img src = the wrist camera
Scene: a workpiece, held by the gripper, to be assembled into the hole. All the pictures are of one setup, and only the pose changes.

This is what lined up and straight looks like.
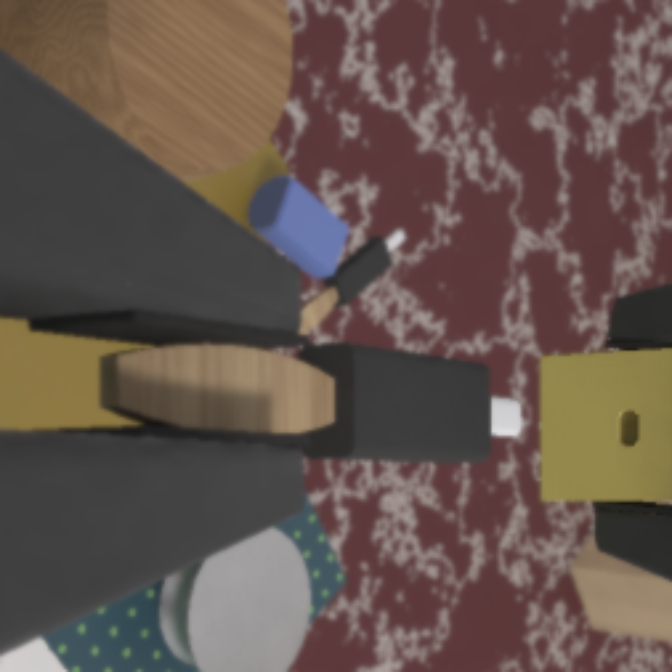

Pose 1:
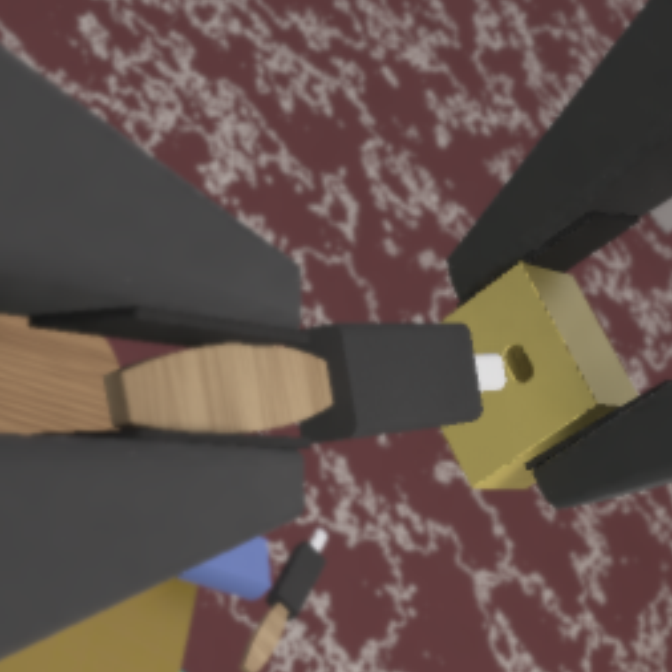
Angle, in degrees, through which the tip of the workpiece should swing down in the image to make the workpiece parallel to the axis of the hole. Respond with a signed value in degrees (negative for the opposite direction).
5
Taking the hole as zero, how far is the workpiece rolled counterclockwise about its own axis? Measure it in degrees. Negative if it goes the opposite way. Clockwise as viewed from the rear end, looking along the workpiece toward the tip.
-23
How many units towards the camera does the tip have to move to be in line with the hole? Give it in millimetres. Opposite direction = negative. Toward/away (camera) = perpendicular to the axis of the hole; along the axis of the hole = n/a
-1
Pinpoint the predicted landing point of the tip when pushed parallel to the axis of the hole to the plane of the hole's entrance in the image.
(526, 375)
